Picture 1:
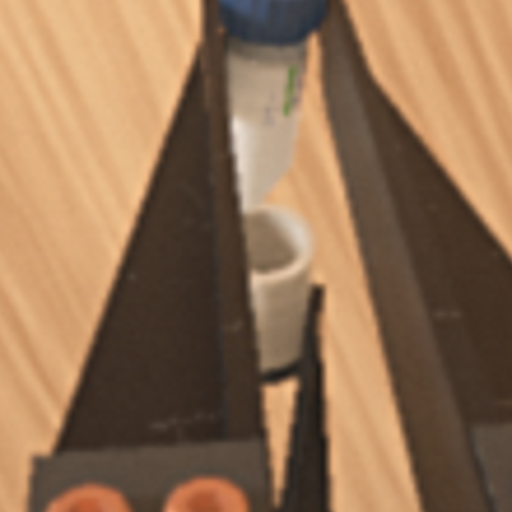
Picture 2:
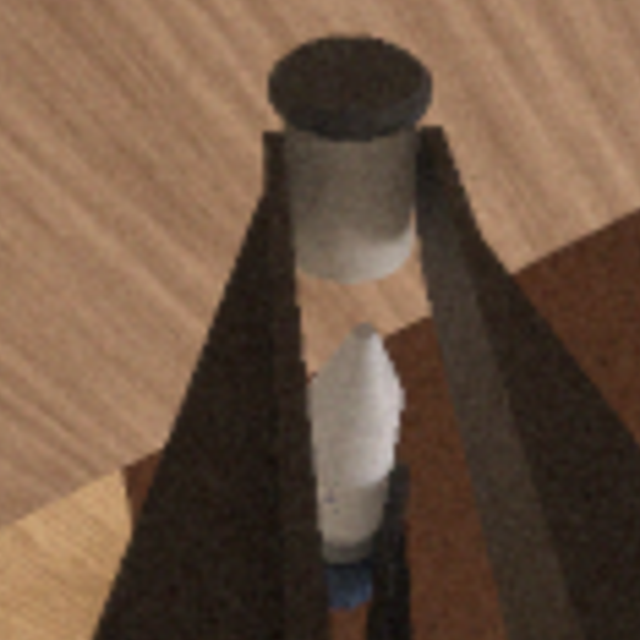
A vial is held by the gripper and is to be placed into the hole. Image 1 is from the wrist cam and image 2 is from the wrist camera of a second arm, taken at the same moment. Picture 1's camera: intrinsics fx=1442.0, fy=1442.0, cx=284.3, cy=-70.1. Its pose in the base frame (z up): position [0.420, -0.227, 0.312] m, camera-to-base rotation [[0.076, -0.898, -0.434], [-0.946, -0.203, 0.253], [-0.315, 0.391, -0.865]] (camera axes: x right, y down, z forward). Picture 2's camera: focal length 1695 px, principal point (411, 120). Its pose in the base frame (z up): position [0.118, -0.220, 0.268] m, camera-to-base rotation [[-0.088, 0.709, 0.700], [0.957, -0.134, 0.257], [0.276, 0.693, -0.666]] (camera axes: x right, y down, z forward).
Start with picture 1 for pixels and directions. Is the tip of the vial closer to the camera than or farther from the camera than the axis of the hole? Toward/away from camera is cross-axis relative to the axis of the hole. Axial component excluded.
closer
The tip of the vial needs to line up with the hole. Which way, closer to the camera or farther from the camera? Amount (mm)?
3.5 mm farther
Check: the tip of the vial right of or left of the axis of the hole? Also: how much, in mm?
2.7 mm left
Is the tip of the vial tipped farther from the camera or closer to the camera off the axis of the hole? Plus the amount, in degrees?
1 degree closer
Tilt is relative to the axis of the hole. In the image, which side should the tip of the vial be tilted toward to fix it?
Right
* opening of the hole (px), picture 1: (263, 241)
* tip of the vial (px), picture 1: (246, 205)
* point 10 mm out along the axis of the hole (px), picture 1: (263, 196)
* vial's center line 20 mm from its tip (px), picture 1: (257, 106)
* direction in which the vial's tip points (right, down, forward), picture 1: [-0.10, 0.82, 0.57]
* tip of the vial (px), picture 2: (364, 330)
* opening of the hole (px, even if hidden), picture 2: (347, 241)
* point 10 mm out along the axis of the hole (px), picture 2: (345, 302)
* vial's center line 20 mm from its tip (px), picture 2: (349, 441)
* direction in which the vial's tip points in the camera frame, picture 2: [0.12, -0.81, -0.58]
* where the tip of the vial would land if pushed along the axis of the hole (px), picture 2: (366, 259)
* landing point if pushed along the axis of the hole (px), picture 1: (246, 258)
